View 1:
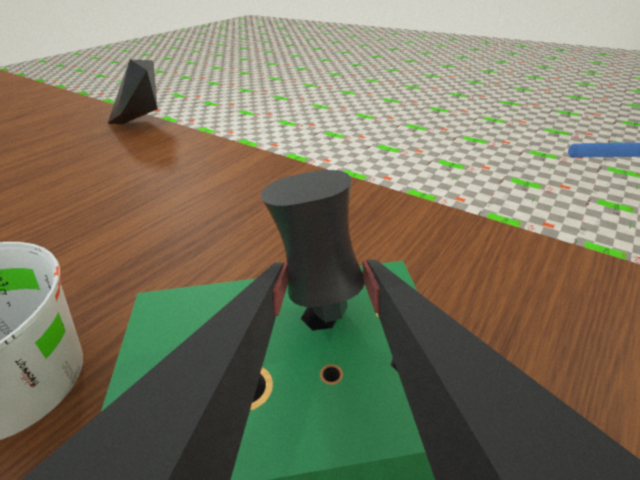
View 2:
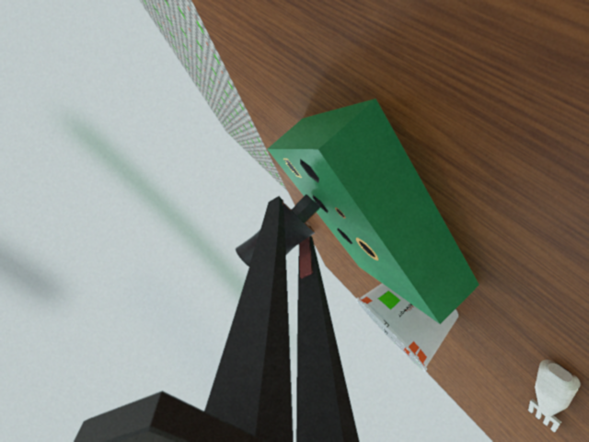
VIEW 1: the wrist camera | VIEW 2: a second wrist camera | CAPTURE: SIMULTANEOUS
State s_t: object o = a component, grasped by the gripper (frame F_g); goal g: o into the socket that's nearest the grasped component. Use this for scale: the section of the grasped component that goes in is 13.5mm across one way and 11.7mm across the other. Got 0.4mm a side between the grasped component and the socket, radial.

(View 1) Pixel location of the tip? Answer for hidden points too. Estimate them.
x=331, y=310
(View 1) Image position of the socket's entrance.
x=320, y=316
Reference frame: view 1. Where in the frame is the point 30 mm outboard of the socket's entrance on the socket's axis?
x=317, y=258
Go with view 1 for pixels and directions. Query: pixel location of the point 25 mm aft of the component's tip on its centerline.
x=320, y=259
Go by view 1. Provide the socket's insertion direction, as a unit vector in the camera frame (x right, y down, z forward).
[0.03, 0.78, 0.62]
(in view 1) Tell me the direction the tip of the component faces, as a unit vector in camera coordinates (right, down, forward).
[0.16, 0.83, 0.54]
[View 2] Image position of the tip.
x=313, y=200
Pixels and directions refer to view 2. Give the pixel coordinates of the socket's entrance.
x=320, y=204
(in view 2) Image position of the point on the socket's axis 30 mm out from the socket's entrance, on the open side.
x=284, y=236
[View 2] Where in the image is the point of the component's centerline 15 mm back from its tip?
x=296, y=218
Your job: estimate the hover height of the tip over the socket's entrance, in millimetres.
2.1
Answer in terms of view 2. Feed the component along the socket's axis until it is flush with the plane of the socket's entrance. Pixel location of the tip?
x=315, y=198
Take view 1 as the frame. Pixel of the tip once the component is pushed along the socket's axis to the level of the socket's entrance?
x=331, y=314
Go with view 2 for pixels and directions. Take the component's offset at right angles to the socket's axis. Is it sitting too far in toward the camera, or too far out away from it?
Too far in toward the camera
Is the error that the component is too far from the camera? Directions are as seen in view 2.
No
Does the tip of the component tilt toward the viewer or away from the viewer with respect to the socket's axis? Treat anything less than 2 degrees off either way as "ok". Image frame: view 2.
Toward
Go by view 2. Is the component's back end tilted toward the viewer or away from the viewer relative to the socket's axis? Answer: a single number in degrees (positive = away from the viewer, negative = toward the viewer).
9
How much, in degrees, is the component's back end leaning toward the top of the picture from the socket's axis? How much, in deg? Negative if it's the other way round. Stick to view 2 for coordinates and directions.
-4
